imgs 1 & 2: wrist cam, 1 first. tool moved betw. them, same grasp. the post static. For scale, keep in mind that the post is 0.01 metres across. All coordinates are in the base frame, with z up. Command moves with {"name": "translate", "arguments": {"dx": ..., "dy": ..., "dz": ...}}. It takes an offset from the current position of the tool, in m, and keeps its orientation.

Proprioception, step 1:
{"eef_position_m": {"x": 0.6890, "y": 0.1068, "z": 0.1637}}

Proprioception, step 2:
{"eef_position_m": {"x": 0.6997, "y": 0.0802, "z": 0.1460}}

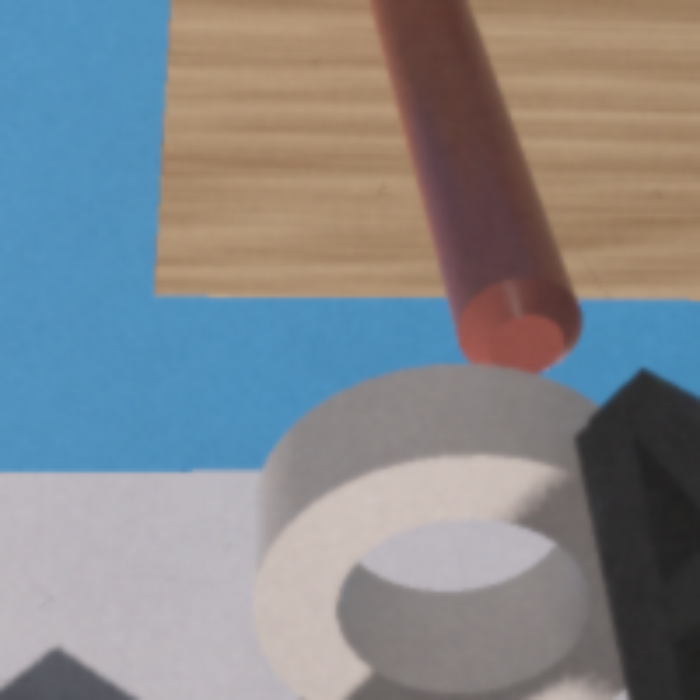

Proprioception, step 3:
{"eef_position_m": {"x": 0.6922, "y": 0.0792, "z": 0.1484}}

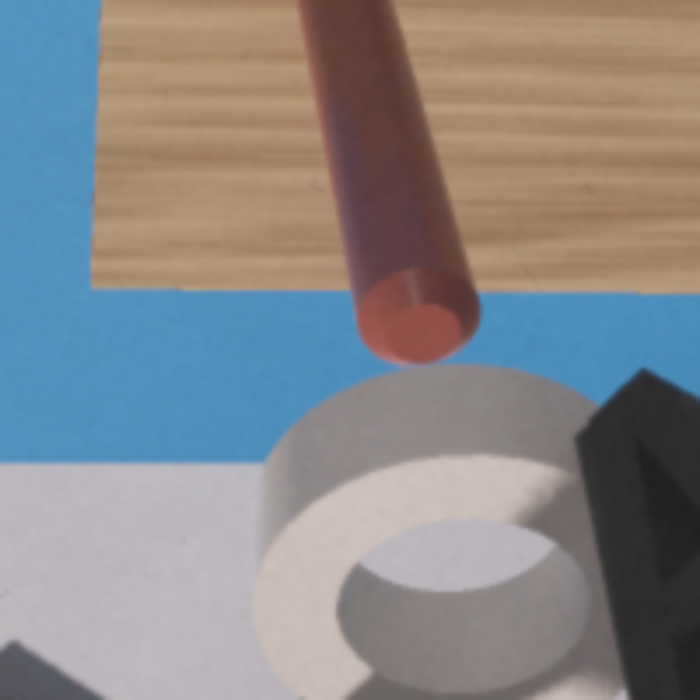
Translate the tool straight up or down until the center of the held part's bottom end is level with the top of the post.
{"name": "translate", "arguments": {"dx": 0.0000, "dy": 0.0000, "dz": -0.0288}}
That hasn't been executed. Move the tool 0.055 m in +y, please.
{"name": "translate", "arguments": {"dx": 0.0000, "dy": 0.0550, "dz": 0.0000}}
